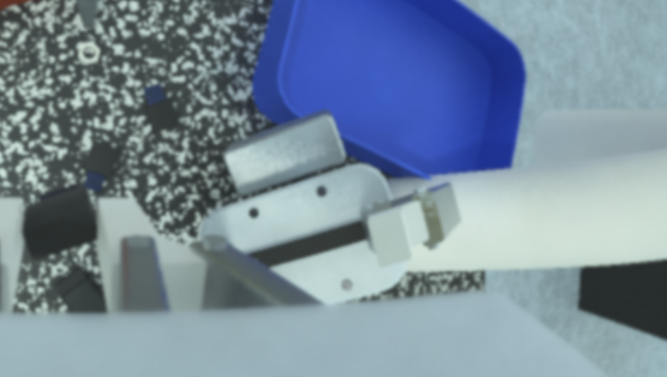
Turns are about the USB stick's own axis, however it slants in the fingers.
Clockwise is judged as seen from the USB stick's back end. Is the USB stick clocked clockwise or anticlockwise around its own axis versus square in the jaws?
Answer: Anticlockwise
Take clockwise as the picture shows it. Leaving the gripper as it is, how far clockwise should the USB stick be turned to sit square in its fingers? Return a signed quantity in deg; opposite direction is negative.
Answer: 19.8
